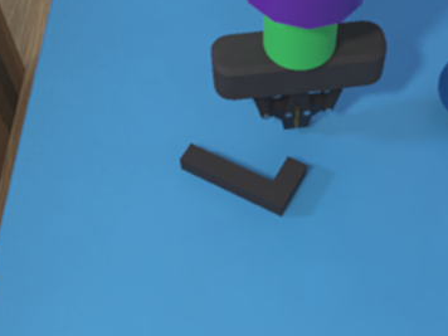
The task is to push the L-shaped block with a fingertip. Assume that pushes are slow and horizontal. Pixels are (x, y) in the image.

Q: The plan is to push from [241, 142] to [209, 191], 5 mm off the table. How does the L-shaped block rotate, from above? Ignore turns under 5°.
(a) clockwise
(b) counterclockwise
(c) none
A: b

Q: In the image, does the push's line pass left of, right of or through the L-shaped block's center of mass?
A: Left of it

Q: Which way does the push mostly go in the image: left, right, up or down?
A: down
